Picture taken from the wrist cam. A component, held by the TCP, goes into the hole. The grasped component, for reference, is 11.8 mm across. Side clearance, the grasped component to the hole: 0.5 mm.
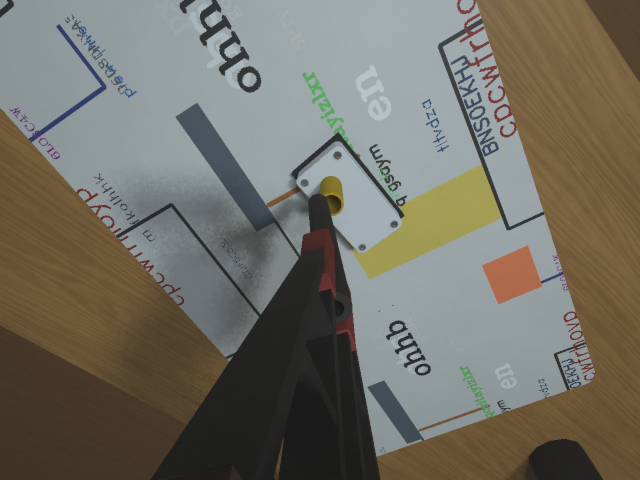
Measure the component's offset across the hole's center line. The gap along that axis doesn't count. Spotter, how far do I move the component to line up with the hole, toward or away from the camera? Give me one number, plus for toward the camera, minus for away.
-4 mm
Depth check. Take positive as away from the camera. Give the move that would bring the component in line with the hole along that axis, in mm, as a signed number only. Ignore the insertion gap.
+4
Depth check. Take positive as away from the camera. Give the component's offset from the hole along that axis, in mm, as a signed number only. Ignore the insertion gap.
-4
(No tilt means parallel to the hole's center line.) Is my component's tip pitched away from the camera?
Yes.
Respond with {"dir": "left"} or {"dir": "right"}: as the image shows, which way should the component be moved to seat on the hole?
{"dir": "right"}
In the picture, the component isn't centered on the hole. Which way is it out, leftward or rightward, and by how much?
Leftward, 8 mm
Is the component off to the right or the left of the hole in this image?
The left
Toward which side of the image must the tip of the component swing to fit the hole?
Right
